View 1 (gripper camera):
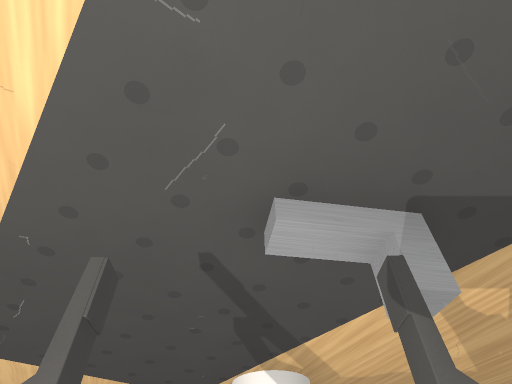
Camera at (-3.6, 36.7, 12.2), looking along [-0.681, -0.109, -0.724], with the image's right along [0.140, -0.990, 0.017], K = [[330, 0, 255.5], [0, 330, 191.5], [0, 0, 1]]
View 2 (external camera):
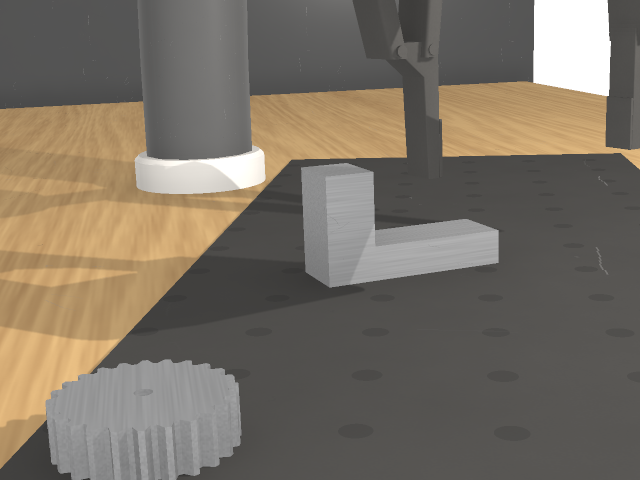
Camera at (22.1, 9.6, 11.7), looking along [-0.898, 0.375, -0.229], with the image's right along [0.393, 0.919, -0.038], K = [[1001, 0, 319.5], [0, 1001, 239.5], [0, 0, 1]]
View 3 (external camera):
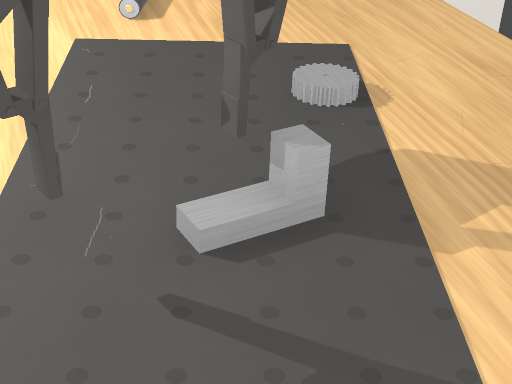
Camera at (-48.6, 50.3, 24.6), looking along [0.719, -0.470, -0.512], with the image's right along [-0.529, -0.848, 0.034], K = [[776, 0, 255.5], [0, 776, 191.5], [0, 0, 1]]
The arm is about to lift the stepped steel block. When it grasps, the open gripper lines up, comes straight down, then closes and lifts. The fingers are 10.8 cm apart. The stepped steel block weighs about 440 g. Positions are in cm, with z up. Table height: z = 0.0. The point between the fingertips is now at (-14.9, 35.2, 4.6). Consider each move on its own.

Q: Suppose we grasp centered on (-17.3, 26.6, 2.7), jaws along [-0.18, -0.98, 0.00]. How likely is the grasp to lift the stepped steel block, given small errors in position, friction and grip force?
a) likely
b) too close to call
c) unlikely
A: a

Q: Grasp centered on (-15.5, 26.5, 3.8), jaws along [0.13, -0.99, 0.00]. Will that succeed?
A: Yes

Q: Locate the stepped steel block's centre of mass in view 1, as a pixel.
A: (366, 248)
